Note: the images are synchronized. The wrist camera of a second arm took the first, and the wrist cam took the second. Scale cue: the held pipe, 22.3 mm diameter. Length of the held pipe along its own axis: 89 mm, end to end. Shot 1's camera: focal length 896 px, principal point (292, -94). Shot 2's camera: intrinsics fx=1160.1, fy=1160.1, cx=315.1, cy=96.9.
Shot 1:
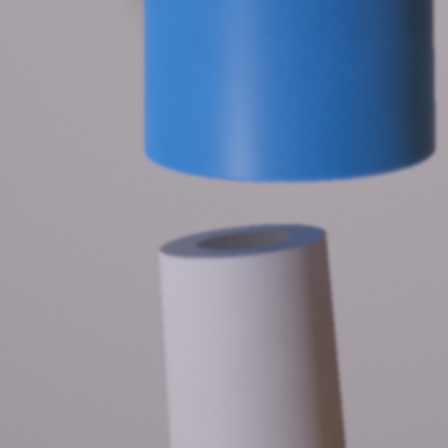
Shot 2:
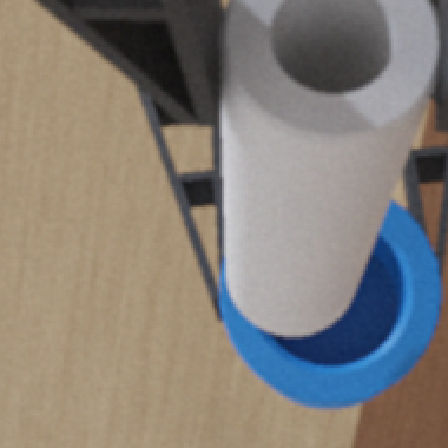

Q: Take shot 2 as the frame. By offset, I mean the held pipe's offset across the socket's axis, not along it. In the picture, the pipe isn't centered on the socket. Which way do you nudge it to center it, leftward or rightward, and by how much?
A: Rightward, 7 mm

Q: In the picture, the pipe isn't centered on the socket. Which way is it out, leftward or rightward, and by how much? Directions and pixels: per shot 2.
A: Leftward, 7 mm

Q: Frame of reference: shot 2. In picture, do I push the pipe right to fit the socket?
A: Yes

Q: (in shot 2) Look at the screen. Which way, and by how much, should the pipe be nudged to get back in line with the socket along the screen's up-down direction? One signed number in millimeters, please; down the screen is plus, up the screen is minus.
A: +2 mm

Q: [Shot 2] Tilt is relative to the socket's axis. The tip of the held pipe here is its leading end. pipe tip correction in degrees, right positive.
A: 4

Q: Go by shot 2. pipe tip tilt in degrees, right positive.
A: -4

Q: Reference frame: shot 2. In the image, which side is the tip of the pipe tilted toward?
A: Left

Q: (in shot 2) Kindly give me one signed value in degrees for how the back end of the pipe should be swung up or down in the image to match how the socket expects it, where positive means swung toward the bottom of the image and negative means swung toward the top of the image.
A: +7°

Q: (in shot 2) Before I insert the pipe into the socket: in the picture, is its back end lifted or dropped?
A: Lifted

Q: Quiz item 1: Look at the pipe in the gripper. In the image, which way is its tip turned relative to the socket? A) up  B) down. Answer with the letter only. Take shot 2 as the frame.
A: B
